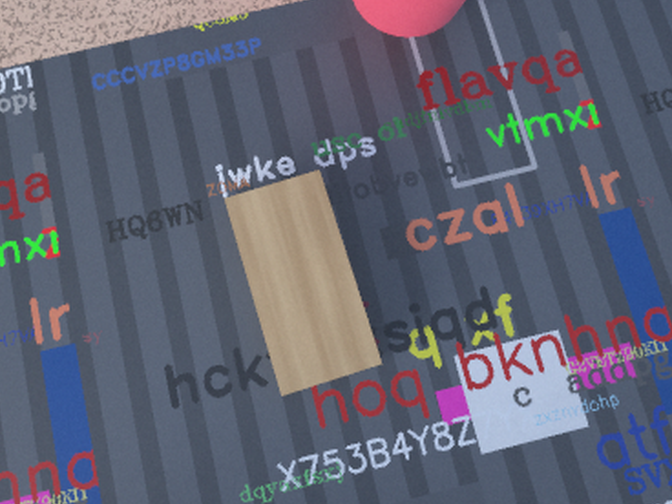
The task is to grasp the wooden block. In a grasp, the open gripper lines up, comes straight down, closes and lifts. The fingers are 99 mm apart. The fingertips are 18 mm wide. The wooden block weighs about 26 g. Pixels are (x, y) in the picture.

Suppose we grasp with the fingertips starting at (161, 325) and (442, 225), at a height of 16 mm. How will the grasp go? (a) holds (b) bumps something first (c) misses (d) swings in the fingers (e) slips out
a
